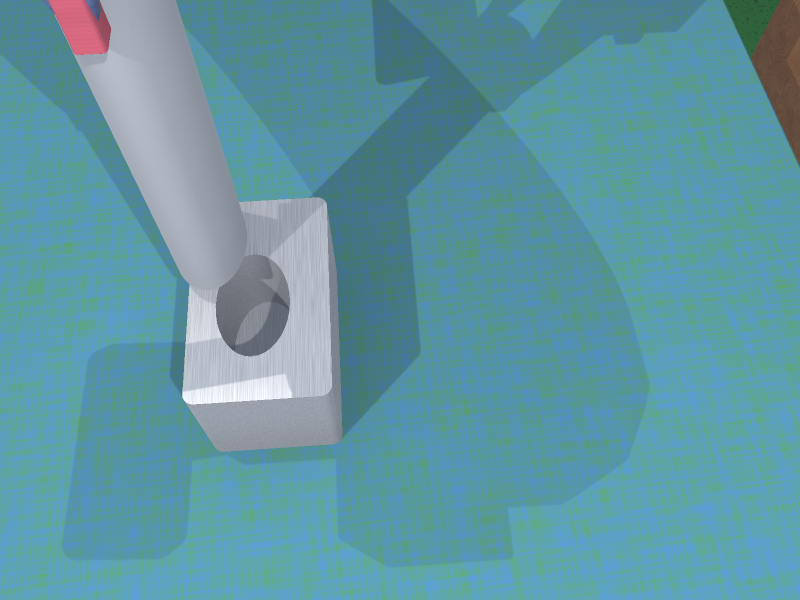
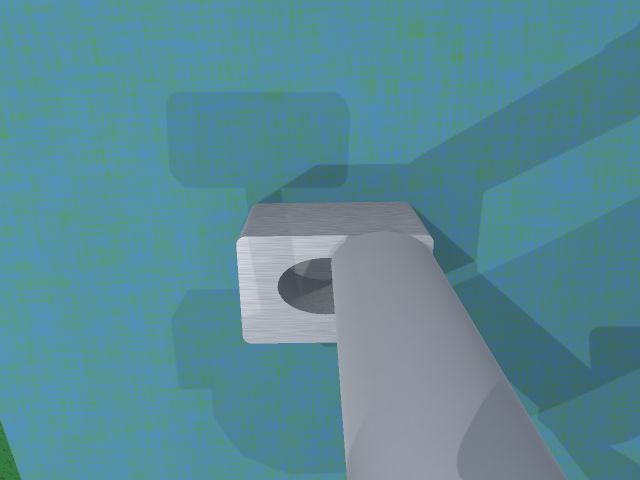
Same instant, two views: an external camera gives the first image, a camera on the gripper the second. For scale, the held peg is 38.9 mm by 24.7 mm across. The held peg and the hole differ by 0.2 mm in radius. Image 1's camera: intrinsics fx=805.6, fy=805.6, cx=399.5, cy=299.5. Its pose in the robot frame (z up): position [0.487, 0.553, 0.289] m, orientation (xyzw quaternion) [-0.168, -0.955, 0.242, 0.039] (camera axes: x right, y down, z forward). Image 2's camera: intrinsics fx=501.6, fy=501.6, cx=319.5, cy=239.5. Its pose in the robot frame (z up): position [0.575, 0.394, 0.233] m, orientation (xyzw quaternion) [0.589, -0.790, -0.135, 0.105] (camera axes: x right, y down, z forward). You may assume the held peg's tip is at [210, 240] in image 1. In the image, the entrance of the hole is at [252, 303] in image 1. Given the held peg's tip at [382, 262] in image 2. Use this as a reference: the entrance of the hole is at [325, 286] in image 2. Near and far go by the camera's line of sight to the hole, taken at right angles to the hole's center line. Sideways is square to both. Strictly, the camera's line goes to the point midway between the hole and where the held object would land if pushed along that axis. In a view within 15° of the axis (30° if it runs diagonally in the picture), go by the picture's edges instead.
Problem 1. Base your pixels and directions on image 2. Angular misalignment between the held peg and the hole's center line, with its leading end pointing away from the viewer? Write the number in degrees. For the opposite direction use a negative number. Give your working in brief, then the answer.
If it were straight, the held peg would be seen about 23° from end-on
It's seen about 23° from end-on
Its rear end leans 23 - 23 = 0°
Answer: 0
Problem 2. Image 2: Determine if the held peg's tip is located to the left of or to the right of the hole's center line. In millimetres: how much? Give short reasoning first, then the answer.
Leading end at [382, 262], hole at [325, 286]
Gap along the axis ≈ 7.6 mm
Pushed straight in, it lands at [379, 254]
Its miss has a component of 58.4 px to the right
Scale that way ≈ 2.5 px/mm
Offset = 58.4 / 2.5 = 23.4 mm
Answer: 23.4 mm right
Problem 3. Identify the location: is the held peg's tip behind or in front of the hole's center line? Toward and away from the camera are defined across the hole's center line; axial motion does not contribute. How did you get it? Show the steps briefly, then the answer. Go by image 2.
Image 2: leading end at [382, 262], hole at [325, 286]
Image 1: leading end at [210, 240], hole at [252, 303]
Let g be the gap along the axis, d the offset away from image 2's camera, and s the offset to the right in image 2
s ≈ 23.3 mm
In image 2 it looks -8.4 mm out along the axis: 0.42 g + 0.9 d - 0.12 s = -8.4
In image 1 it looks 25.0 mm out along the axis: 0.5 g - 0.13 d + 0.86 s = 25.0
Solving: g = 7.4 mm, d = -9.7 mm
Answer: In front
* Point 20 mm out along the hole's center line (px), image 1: [242, 273]
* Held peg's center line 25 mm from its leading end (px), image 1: [193, 197]
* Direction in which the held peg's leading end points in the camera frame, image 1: [0.01, 0.48, 0.88]
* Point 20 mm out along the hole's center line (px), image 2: [326, 309]
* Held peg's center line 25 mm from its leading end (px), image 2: [391, 290]
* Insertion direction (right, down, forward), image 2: [-0.01, -0.34, 0.94]
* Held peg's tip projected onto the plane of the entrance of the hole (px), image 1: [215, 252]
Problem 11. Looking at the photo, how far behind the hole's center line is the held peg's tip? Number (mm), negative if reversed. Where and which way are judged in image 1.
+24.6
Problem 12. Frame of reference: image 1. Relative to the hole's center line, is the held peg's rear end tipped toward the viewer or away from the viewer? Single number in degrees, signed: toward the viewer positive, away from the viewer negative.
0
